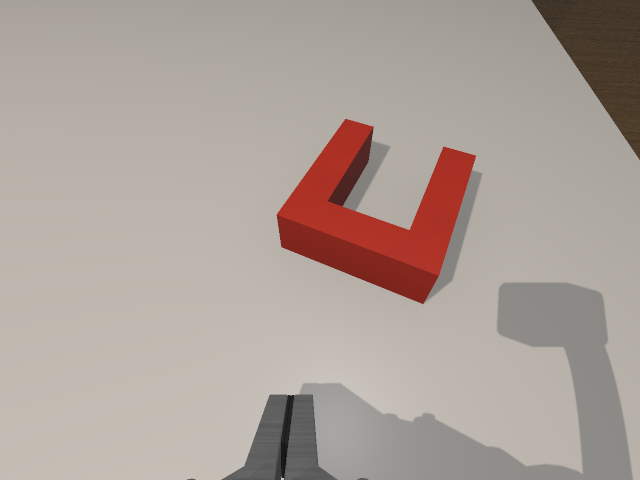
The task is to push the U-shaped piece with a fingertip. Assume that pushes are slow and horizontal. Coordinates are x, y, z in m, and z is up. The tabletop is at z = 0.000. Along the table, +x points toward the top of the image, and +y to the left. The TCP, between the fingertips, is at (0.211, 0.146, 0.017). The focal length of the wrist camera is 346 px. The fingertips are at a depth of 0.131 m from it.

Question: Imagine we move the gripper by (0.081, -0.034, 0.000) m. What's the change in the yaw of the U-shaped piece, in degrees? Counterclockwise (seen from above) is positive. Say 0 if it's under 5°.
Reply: 0
